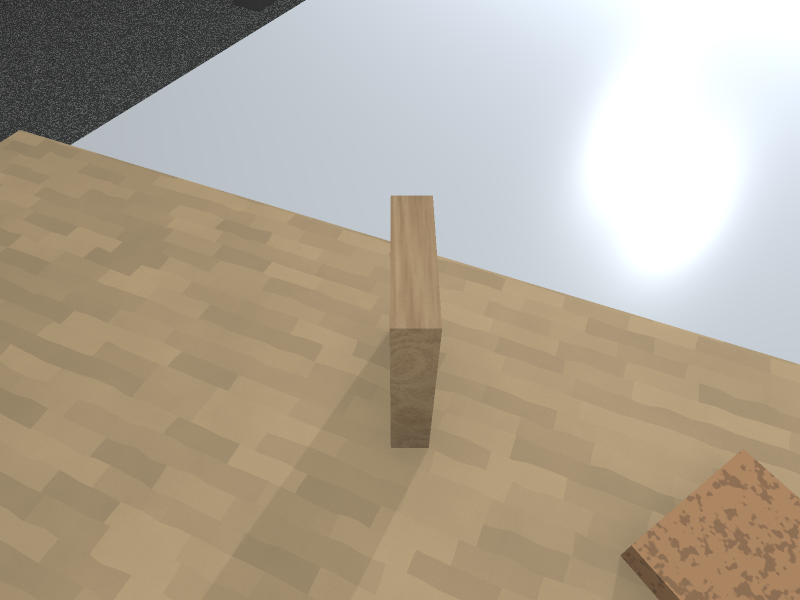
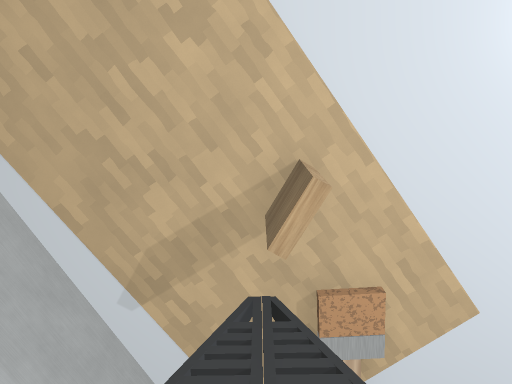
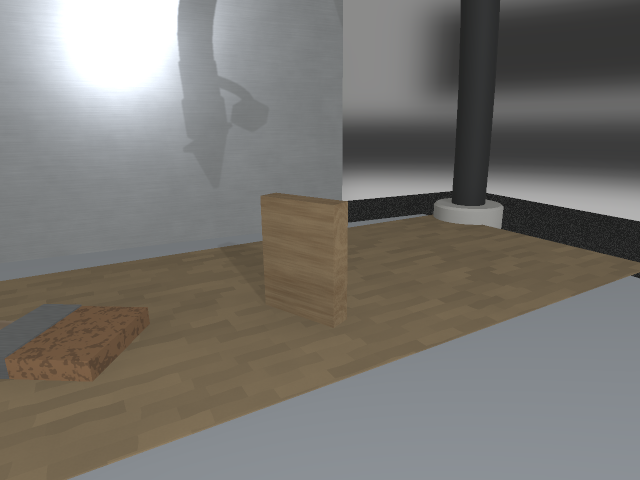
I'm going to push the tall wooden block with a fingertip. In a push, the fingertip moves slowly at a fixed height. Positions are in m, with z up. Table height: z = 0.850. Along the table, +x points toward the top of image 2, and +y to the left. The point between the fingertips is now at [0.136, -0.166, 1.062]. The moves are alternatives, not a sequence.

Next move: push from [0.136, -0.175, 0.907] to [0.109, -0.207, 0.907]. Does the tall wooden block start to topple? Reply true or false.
true

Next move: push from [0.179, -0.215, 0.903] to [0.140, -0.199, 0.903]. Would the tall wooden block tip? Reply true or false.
false

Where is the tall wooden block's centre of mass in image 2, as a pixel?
[293, 203]
